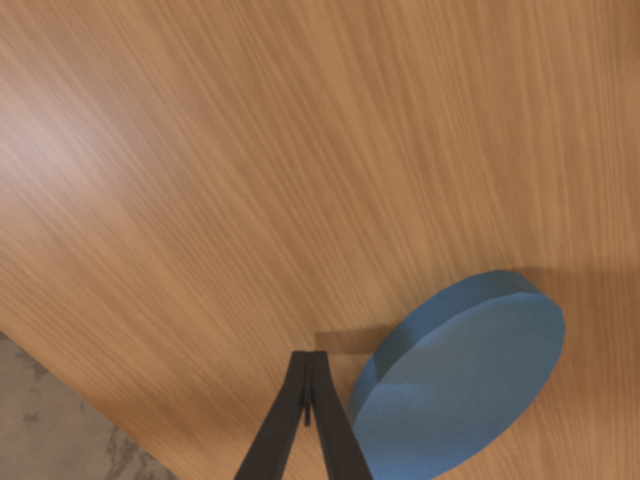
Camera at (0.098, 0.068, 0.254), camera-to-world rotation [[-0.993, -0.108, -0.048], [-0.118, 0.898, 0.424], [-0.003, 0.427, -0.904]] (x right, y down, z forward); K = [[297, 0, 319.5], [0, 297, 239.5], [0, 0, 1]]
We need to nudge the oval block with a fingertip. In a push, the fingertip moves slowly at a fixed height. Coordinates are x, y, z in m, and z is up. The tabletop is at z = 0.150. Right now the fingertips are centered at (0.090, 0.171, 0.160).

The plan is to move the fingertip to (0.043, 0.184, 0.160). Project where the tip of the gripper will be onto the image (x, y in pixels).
(408, 391)

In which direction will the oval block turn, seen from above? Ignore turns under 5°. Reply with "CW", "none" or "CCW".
none
